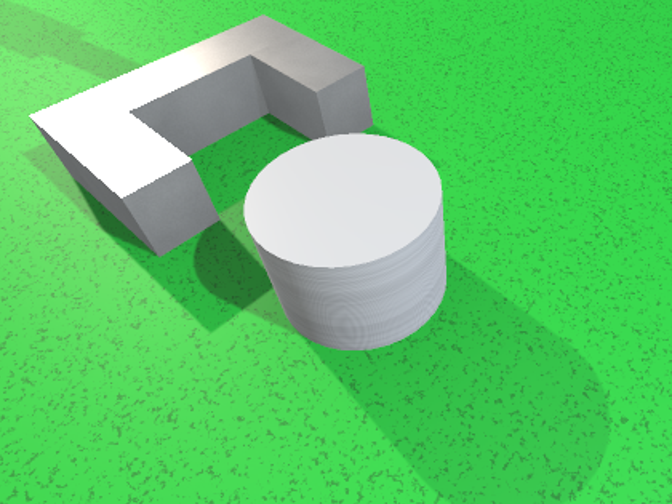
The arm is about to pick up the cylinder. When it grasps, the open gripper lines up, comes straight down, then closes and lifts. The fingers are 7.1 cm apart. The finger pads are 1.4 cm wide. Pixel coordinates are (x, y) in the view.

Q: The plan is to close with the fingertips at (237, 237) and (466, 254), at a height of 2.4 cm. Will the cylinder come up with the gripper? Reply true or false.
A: true
